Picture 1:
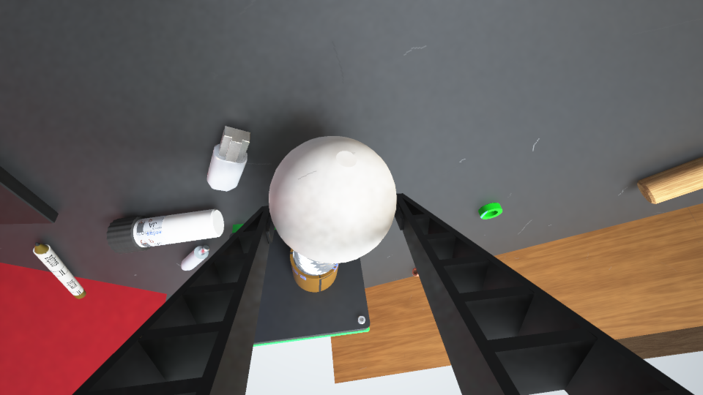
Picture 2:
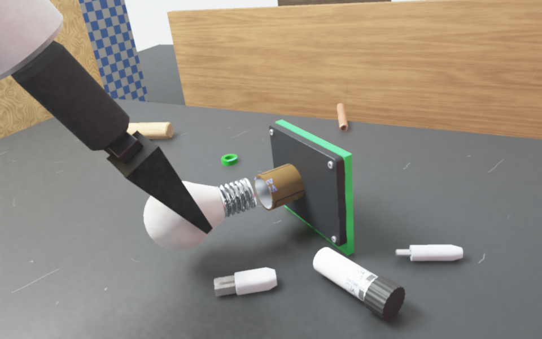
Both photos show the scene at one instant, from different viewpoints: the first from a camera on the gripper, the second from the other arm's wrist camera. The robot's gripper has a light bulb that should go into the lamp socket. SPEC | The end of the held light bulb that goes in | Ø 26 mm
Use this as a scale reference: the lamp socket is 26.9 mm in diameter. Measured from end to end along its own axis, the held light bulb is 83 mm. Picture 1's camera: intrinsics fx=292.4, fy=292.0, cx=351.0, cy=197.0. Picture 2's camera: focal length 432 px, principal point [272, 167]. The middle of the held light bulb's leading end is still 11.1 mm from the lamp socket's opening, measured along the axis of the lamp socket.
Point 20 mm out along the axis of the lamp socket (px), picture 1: [315, 240]
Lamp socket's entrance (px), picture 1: [315, 254]
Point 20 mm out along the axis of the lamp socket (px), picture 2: [241, 201]
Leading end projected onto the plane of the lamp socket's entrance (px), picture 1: [315, 260]
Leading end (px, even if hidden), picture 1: [315, 254]

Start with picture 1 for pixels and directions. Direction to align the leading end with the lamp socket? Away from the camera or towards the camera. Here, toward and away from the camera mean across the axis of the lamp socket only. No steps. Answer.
Away

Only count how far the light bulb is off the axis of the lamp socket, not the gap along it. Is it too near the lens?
Yes
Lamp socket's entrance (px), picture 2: [263, 192]
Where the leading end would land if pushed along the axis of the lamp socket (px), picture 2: [262, 188]
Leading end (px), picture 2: [250, 192]

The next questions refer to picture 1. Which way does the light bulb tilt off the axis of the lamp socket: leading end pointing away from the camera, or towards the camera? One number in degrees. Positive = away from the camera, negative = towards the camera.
-1

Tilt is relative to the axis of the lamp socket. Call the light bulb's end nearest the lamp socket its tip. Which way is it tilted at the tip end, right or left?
left

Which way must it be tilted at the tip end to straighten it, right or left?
right
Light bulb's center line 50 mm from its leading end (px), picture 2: [188, 212]
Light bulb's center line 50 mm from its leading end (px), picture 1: [330, 208]

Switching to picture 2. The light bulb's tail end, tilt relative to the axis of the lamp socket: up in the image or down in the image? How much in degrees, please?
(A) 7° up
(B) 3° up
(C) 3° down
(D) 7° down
B

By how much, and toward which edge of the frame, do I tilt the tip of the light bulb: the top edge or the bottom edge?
3° toward the top edge
